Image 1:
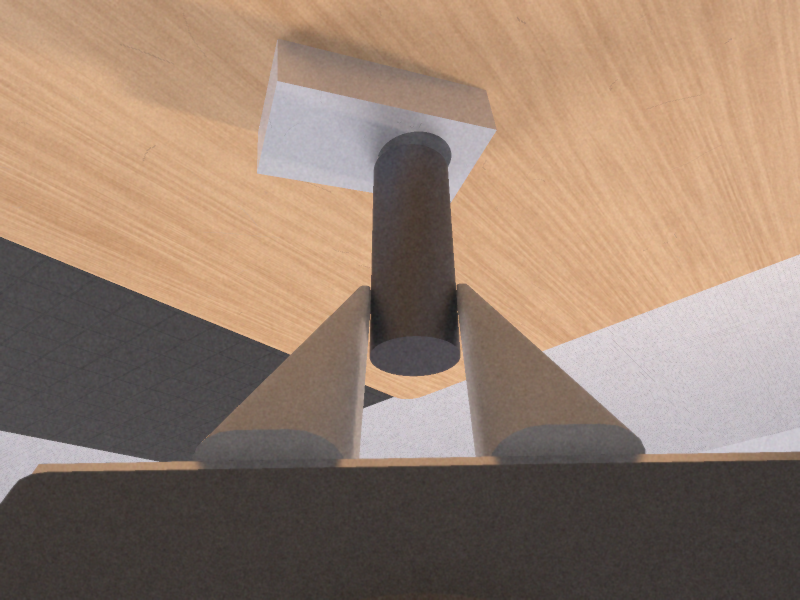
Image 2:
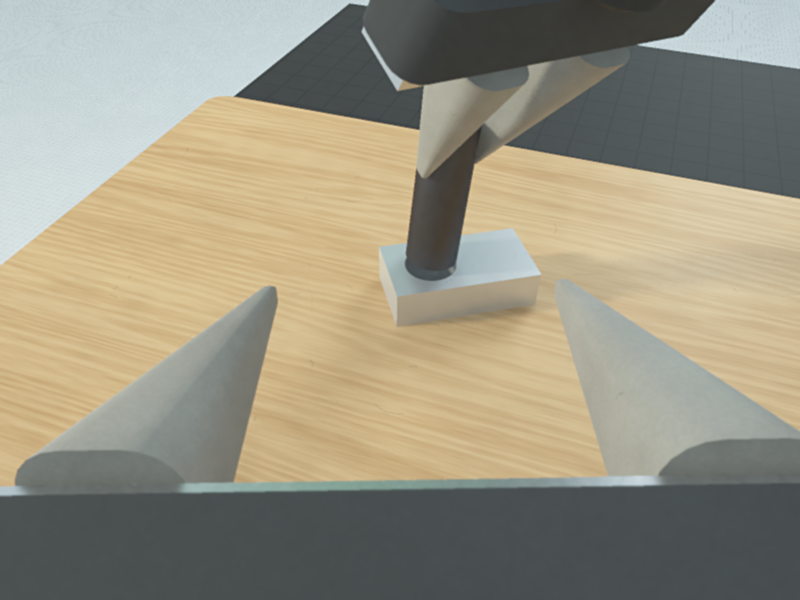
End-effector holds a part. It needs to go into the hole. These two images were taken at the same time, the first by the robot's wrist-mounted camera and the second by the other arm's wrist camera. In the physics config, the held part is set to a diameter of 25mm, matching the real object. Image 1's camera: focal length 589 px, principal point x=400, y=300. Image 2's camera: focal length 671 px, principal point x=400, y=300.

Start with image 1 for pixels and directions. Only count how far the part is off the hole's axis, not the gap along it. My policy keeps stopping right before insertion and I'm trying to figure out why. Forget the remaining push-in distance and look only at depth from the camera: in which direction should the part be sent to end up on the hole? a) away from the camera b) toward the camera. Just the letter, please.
b

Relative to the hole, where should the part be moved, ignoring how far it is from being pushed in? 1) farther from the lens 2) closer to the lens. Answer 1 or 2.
2
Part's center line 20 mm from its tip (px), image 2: x=436, y=220
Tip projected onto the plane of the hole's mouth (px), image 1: x=409, y=164
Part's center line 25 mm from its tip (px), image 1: x=412, y=230
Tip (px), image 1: x=410, y=171
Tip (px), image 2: x=431, y=255
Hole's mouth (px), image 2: x=430, y=263

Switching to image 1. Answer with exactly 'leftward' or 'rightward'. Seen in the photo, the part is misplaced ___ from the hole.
leftward

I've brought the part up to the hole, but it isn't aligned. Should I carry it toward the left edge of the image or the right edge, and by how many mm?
The right edge, 2 mm
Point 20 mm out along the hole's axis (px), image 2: x=432, y=230
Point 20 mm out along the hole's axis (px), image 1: x=421, y=205

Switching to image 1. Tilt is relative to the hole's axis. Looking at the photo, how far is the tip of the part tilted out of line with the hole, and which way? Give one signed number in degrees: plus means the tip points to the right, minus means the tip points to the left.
5.5°
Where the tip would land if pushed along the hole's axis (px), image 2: x=431, y=260
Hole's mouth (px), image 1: x=414, y=160
